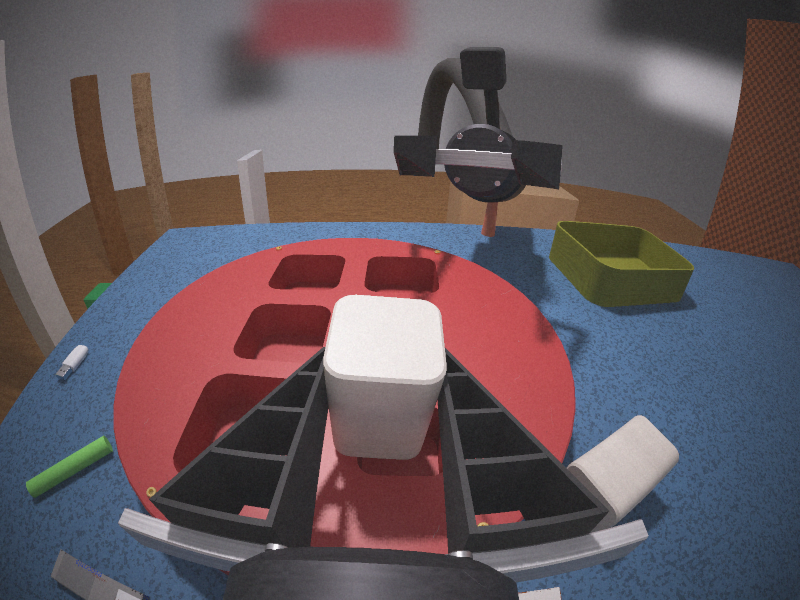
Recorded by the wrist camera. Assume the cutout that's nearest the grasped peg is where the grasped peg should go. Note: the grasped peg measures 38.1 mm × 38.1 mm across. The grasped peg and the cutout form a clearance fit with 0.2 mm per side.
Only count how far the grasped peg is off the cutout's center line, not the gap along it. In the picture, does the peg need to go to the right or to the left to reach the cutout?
It needs to go to the right.
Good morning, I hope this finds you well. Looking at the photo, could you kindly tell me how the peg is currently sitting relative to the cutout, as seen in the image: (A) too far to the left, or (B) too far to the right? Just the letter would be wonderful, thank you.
A
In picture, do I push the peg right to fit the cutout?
Yes
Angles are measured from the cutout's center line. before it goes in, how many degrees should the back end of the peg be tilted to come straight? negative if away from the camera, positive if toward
-7°
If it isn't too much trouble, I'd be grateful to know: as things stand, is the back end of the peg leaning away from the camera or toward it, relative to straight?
Toward
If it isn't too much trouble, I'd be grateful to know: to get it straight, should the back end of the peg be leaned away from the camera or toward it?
Away
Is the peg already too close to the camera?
No
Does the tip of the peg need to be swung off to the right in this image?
Yes.
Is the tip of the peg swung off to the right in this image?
No.
